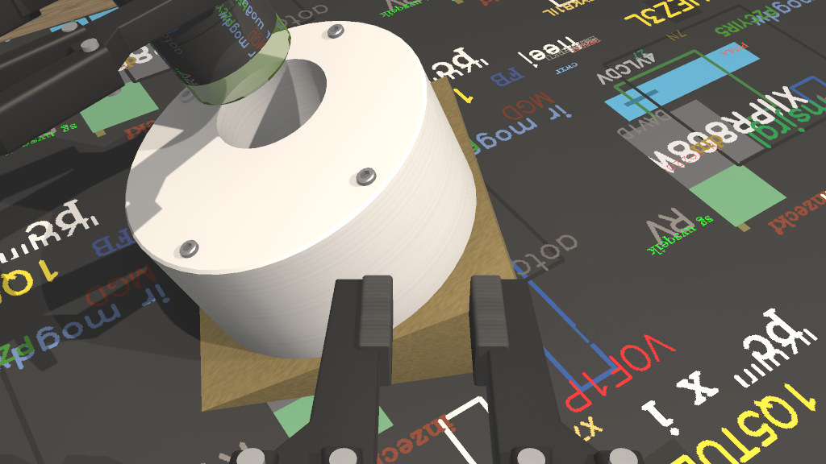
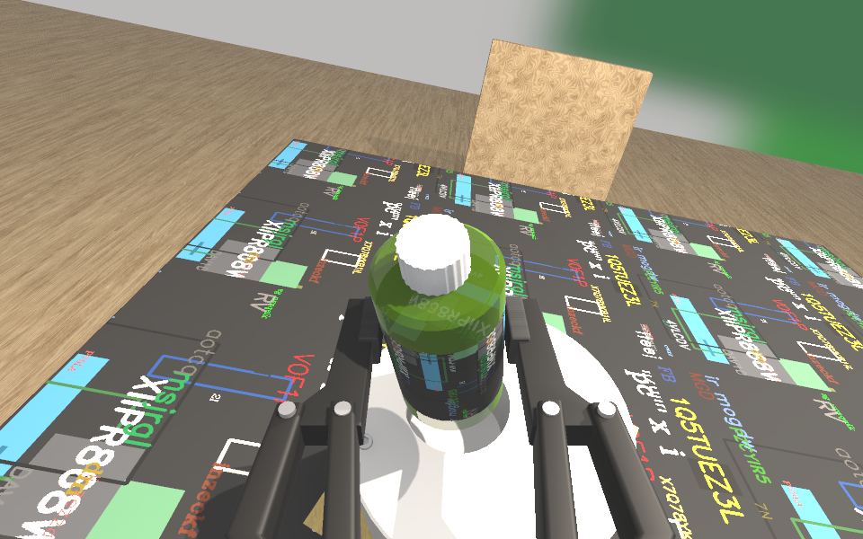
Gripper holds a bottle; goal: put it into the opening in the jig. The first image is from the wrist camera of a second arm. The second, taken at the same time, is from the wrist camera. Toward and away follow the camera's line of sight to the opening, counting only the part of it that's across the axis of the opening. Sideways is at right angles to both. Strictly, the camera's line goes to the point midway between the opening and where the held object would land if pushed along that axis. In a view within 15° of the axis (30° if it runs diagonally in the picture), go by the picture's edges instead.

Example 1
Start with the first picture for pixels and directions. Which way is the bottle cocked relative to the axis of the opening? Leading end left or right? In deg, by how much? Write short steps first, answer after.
Leading end at (244, 67)
20 mm back along its center line: (212, 25)
If it were straight, that would be at (216, 25)
The difference has a component of 3.5 px left
At about 2.91 px/mm, that's 3.5 / 2.91 = 1.2 mm
Its back end leans asin(1.2 / 20) = 3° that way, so its leading end points right
Answer: 3 deg right

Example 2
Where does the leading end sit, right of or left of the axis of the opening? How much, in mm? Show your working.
Leading end at (244, 67), opening at (270, 102)
Gap along the axis ≈ 16.9 mm
Pushed straight in, it lands at (266, 100)
Its miss has a component of 2.1 px left
Scale that way ≈ 2.69 px/mm
Offset = 2.1 / 2.69 = 0.8 mm
Answer: 0.8 mm left

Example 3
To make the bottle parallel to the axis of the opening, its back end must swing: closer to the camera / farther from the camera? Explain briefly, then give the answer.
If it were straight, the bottle would be seen about 58° from end-on
It's seen about 62° from end-on
Its back end leans 62 - 58 = 4° farther from the camera, so its leading end points closer to the camera
Answer: closer

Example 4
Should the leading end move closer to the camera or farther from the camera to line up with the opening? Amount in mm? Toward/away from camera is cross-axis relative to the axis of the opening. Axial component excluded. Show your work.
The first picture: leading end at (244, 67), opening at (270, 102)
The second picture: leading end at (451, 383), opening at (457, 401)
Let g be the gap along the axis, d the offset away from the first picture's camera, and s the offset to the right in the first picture
s ≈ -0.8 mm
In the first picture it looks 15.3 mm out along the axis: 0.82 g + 0.57 d = 15.3
In the second picture it looks -2.7 mm across the axis (right is positive): -0.99 d + 0.11 s = -2.7
Solving: g = 16.8 mm, d = 2.6 mm
Answer: 2.6 mm closer
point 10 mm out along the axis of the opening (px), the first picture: (258, 83)
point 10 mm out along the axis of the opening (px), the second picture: (457, 390)
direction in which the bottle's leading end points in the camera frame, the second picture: [0.09, 0.61, 0.79]
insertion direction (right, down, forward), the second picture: [0.00, 0.65, 0.76]
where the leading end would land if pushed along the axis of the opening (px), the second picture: (450, 402)
